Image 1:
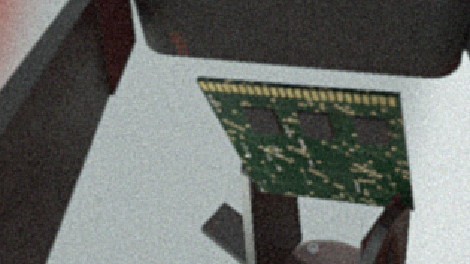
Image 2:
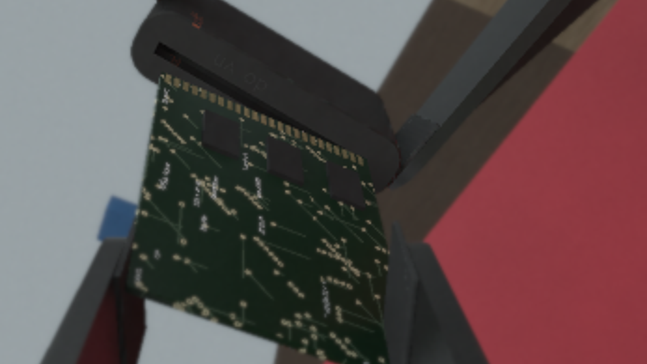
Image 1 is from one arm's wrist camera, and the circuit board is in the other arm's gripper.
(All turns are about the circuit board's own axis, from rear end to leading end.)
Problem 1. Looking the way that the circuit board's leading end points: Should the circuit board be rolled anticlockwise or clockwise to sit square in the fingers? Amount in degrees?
26 degrees anticlockwise

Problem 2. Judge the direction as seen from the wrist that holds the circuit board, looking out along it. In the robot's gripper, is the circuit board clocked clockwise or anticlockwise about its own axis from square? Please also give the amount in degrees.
26 degrees clockwise

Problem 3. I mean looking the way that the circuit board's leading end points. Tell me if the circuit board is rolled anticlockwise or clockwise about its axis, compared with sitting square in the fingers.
Clockwise
